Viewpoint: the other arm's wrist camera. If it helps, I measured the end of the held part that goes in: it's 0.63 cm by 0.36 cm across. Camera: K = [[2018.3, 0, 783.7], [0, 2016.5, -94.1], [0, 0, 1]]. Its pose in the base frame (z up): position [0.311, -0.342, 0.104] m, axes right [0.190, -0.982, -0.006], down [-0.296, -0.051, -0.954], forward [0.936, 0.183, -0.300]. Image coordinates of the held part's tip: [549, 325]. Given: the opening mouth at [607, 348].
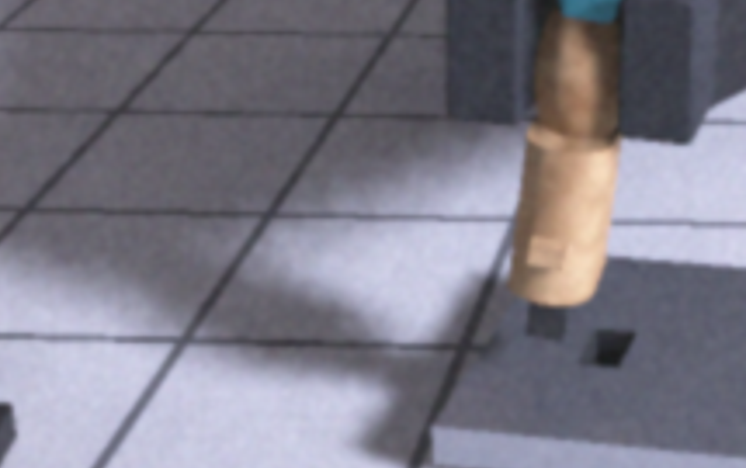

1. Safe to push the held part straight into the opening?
No. Tilt the held part's upper end 10° left and 5° towards the camera, pivoting on its lower end. Roll it 7° clockwise, as seen from its upper end. Shift the held part 0.0053 m right and 0.0041 m away from the camera. Then guide it straight in.
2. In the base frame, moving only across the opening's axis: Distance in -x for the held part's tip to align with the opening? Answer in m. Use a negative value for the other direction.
-0.0055
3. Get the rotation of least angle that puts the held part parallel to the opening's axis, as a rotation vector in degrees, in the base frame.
[-8, -7, 0]
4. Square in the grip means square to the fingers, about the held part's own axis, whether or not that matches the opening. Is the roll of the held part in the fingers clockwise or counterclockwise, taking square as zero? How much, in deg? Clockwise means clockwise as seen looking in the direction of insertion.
counterclockwise, 6°
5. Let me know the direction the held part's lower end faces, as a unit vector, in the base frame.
[-0.12, 0.13, -0.98]
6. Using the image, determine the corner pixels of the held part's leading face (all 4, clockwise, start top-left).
[536, 309], [574, 315], [563, 342], [524, 336]
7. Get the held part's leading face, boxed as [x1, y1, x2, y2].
[524, 309, 574, 342]
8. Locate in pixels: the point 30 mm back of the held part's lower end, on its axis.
[591, 17]
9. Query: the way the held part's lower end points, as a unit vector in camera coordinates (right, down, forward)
[-0.15, 0.97, 0.20]
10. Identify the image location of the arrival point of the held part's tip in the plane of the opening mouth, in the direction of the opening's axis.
[552, 373]
